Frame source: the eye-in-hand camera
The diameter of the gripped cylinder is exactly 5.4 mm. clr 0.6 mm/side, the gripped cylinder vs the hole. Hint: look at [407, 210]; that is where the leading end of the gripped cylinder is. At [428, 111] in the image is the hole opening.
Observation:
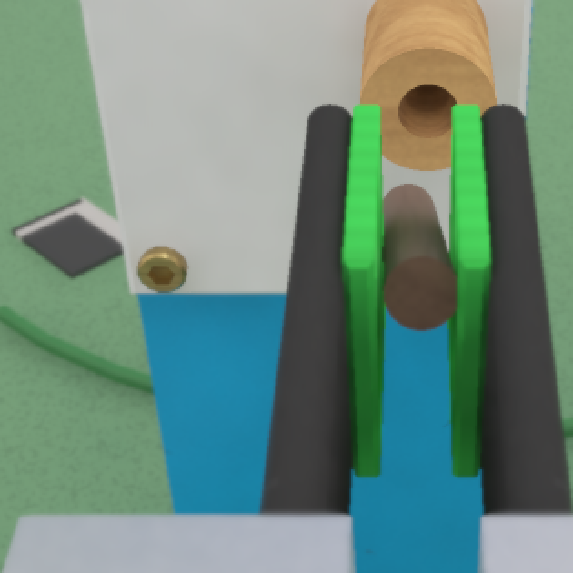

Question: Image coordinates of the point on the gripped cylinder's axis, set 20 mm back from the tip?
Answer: [414, 249]
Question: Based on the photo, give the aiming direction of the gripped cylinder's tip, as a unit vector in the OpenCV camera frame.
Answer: [-0.03, -0.20, 0.98]
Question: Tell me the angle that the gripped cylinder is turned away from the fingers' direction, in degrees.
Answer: 28.9
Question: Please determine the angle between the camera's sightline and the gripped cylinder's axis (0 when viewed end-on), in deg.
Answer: 9.5
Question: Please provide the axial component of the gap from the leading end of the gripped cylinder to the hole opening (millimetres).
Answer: 14.7
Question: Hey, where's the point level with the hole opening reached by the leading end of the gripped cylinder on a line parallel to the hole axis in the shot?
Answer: [407, 138]
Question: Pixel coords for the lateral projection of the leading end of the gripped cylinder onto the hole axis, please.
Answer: [430, 182]
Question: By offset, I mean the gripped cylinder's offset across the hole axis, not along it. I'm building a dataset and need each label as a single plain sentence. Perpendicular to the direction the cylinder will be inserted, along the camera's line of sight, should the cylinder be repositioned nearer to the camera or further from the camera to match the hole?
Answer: It should be repositioned nearer to the camera.
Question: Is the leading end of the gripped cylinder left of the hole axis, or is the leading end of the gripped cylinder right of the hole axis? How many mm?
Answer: 2.3 mm left
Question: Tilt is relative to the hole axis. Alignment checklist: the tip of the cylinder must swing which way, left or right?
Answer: right
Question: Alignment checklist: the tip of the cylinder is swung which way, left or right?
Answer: left
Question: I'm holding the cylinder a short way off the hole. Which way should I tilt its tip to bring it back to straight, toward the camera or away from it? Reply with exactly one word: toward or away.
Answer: toward
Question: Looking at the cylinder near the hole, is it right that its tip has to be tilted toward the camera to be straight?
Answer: Yes
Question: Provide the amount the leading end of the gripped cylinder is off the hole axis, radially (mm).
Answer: 4.0
